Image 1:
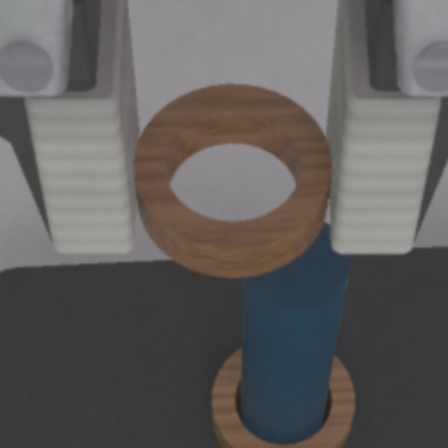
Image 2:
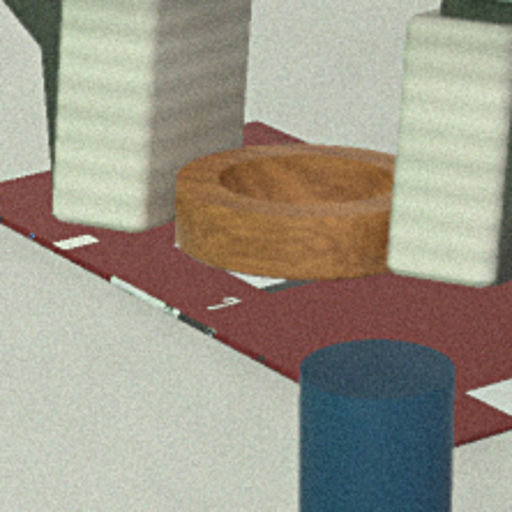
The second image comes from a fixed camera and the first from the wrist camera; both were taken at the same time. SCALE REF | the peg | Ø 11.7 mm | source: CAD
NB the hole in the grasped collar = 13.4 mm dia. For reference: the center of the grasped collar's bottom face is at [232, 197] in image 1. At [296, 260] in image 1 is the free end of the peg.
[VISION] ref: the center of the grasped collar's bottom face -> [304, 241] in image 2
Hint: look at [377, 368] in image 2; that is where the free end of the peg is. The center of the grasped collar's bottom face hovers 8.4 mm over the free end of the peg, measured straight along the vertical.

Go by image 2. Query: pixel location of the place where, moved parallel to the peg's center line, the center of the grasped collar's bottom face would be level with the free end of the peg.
[304, 344]
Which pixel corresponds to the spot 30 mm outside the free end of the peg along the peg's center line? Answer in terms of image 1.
[315, 61]
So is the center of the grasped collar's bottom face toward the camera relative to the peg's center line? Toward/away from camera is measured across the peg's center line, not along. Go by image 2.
no
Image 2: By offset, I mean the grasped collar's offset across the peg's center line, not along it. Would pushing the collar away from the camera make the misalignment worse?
Yes
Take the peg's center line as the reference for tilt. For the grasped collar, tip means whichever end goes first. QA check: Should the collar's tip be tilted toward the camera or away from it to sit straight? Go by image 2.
The tip should be tilted 3° away from the camera.
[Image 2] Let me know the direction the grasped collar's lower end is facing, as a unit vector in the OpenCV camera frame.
[0.01, 0.92, 0.39]
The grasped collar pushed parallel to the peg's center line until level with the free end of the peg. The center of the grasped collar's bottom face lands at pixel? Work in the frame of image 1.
[232, 244]
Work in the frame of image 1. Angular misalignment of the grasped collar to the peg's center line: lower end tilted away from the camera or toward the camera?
toward
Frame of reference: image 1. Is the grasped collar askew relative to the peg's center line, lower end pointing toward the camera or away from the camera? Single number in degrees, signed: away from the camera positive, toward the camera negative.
-4
